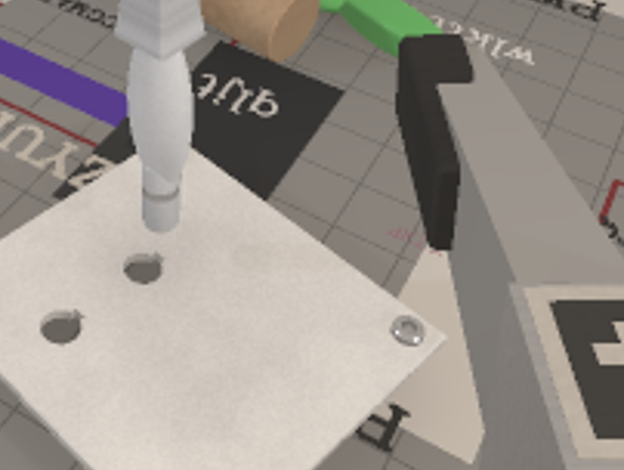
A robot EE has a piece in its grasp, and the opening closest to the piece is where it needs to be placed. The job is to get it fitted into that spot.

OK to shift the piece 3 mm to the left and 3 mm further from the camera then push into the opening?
No. That move goes the wrong way. Tilt the piece's back end 5 degrees to the right and 2 degrees nearer to the camera, pivoting on its tip. Shift the piece 3 mm to the left and 3 mm nearer to the camera. Then guide it straight in.
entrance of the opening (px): x=142, y=268
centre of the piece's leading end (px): x=160, y=220
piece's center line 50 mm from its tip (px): x=159, y=7
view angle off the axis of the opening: 40 degrees
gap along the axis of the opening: 11 mm
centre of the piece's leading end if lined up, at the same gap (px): x=146, y=231
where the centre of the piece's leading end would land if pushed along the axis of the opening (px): x=156, y=257
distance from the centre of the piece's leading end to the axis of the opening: 4 mm
